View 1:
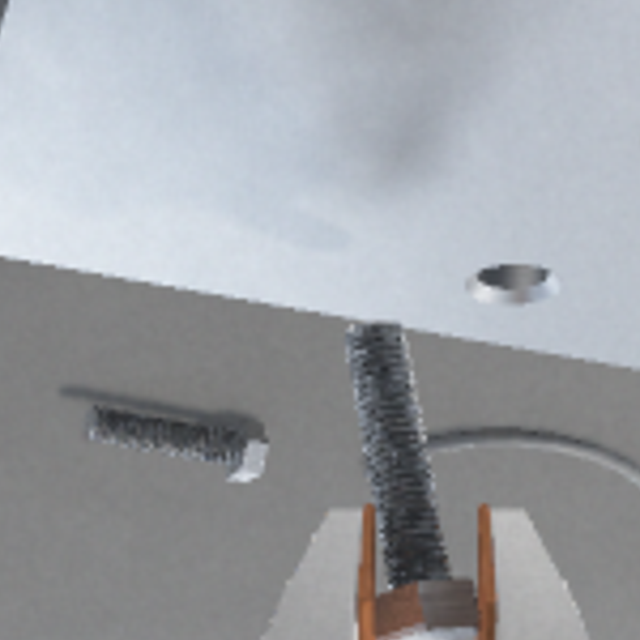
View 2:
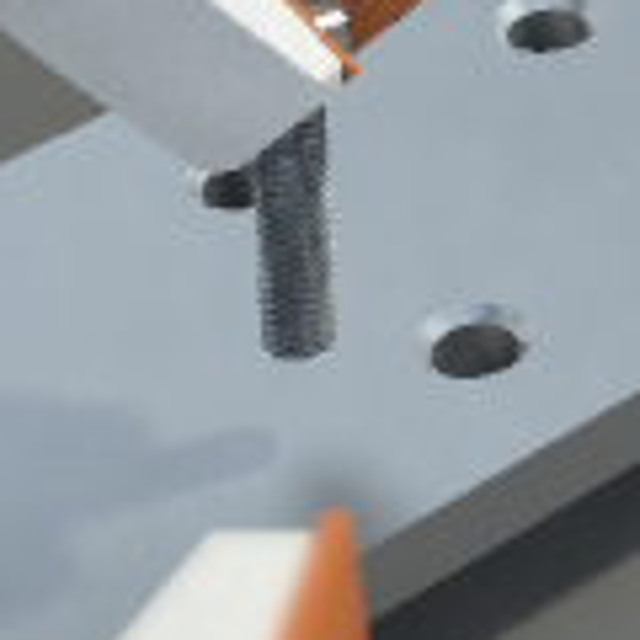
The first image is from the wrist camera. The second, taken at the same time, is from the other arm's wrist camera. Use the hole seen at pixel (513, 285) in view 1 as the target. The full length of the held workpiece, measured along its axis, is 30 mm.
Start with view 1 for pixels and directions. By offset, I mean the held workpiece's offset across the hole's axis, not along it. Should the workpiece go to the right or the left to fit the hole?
It should go to the right.
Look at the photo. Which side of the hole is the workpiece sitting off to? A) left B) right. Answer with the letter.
A
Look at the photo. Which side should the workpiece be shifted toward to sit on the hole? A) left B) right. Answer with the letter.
B
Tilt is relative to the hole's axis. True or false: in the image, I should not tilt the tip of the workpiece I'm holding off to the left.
True
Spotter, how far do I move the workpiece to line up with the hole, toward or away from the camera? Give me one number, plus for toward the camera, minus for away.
-7.4 mm
